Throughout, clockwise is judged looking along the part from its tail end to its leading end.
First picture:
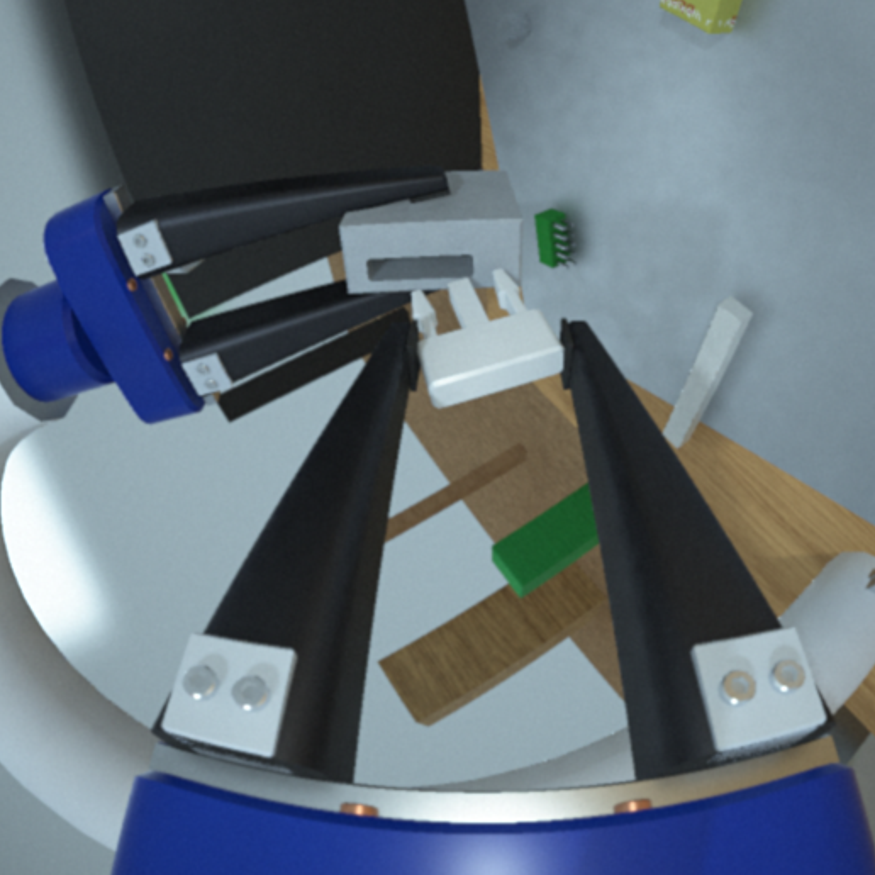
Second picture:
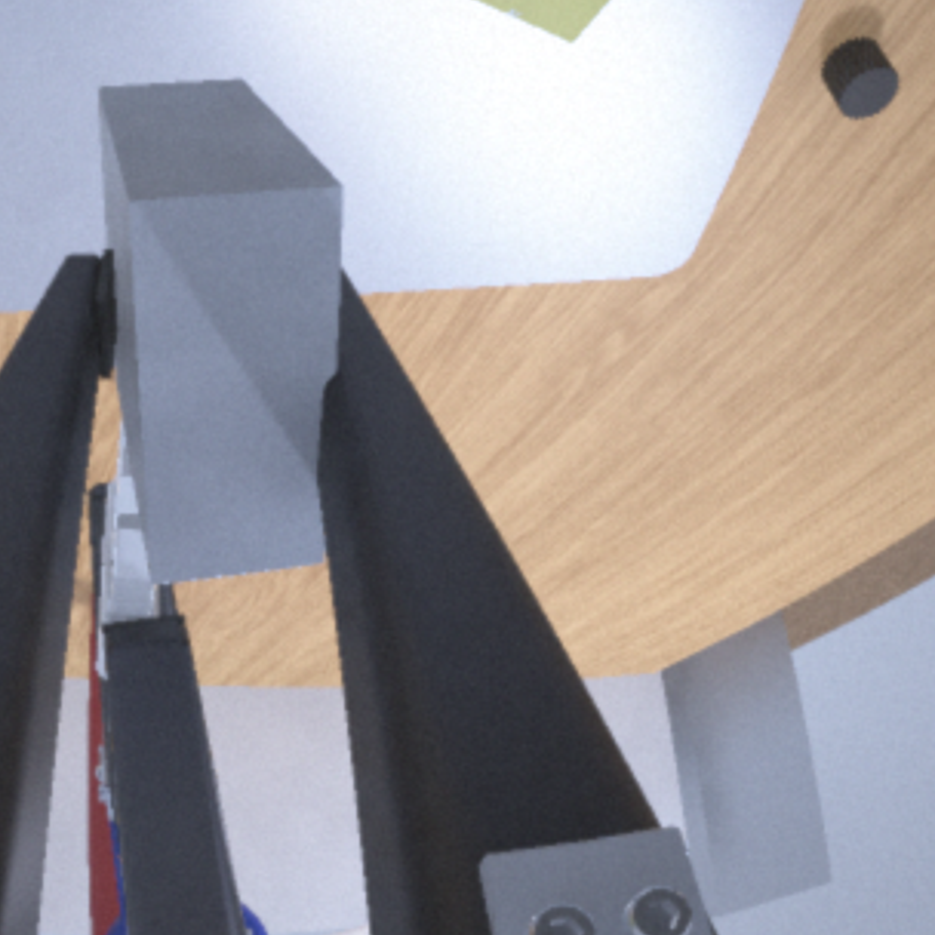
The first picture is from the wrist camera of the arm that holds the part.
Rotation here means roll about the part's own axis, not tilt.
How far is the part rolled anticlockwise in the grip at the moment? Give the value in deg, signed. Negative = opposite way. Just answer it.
6
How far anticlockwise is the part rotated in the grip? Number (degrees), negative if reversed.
6
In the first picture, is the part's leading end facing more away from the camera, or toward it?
away
